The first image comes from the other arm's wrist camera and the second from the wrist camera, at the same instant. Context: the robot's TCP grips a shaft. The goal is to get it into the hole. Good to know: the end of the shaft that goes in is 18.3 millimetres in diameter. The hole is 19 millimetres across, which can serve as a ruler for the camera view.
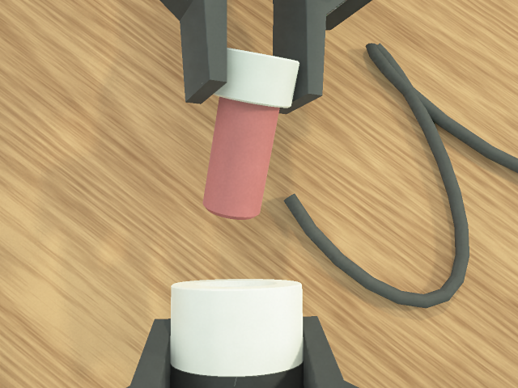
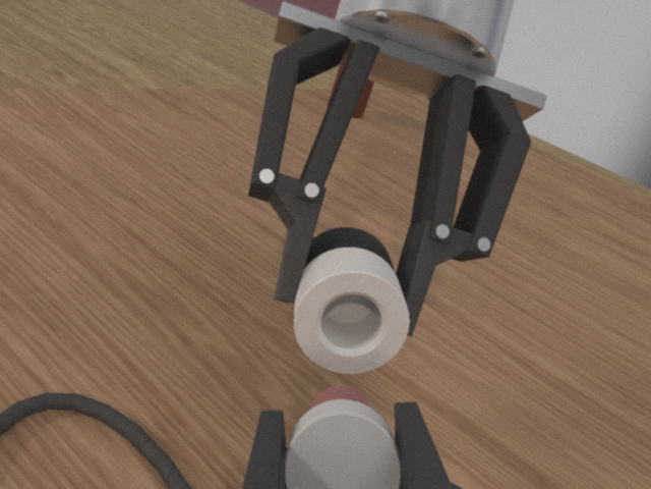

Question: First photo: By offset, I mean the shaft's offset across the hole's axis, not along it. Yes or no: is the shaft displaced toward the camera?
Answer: No
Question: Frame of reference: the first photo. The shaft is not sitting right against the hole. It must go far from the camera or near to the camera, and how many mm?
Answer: Near to the camera, by 18.9 mm.
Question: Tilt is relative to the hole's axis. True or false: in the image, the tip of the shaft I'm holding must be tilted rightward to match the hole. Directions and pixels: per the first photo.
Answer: True
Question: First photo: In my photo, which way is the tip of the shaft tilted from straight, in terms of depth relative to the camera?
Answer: Away from the camera
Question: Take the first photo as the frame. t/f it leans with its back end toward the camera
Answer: true
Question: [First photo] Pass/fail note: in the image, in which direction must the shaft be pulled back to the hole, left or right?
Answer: Right
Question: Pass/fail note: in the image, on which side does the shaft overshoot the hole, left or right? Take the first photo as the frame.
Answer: Left
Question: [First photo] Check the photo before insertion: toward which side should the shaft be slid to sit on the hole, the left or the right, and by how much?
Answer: The right, 1.7 mm
